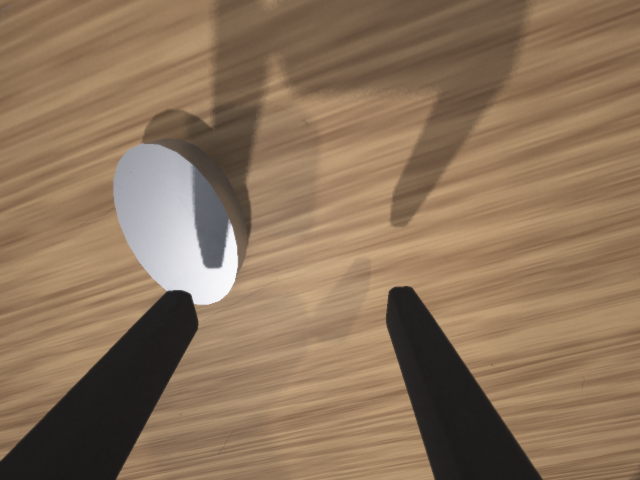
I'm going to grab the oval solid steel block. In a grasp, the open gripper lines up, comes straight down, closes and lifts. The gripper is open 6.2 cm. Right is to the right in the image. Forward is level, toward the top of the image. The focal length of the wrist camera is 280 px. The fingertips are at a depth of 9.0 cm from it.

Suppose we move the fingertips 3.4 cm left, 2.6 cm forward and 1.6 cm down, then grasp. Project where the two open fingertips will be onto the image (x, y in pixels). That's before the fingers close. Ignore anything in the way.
[95, 215] and [281, 211]

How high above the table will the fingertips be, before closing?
1.9 cm

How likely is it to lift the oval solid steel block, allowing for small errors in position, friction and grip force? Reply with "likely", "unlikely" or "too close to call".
unlikely

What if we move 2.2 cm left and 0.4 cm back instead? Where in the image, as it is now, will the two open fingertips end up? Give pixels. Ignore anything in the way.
[130, 318] and [319, 314]

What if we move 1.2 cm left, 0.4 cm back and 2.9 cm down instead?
[196, 272] and [342, 269]

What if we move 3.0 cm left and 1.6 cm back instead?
[116, 345] and [294, 342]

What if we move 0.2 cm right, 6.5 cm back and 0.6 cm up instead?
[225, 448] and [379, 446]

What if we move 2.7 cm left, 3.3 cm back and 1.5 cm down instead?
[160, 349] and [307, 346]

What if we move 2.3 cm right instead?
[266, 308] and [458, 305]
